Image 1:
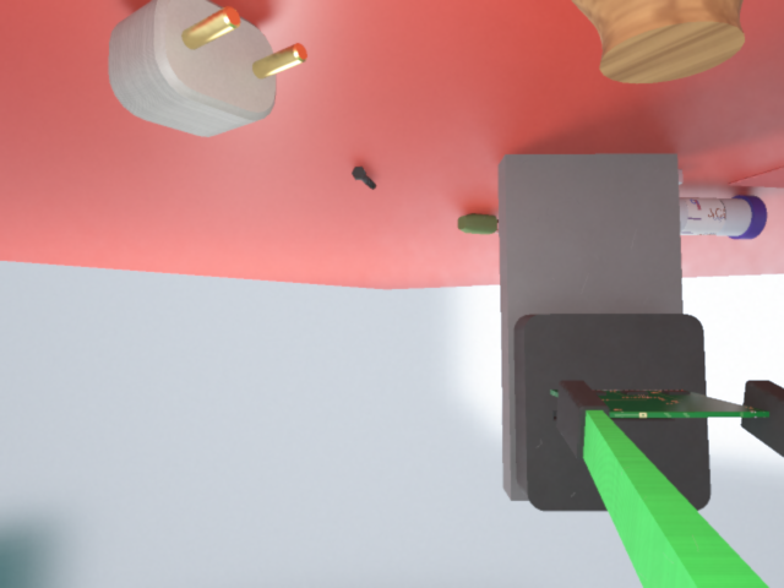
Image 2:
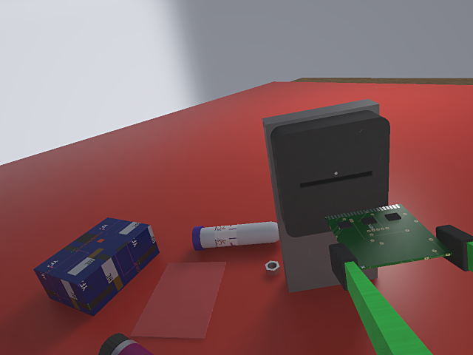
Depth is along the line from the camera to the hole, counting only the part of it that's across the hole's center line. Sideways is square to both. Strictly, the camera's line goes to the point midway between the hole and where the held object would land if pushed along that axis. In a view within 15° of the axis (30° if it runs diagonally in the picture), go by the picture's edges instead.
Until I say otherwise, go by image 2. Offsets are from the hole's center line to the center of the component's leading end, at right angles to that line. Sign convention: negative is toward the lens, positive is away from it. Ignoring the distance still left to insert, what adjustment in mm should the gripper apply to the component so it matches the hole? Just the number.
-15.0
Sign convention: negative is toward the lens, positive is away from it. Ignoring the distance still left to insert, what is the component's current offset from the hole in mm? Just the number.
15.0
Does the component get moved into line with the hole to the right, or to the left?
left
